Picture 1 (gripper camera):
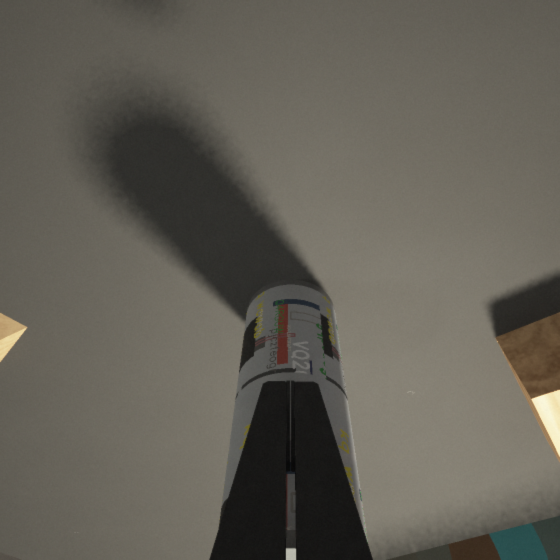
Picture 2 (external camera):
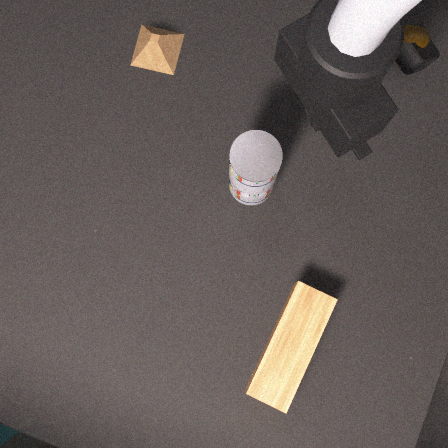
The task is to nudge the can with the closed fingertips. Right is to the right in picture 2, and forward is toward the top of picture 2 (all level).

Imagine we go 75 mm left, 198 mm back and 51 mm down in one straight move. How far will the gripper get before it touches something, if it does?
All the way
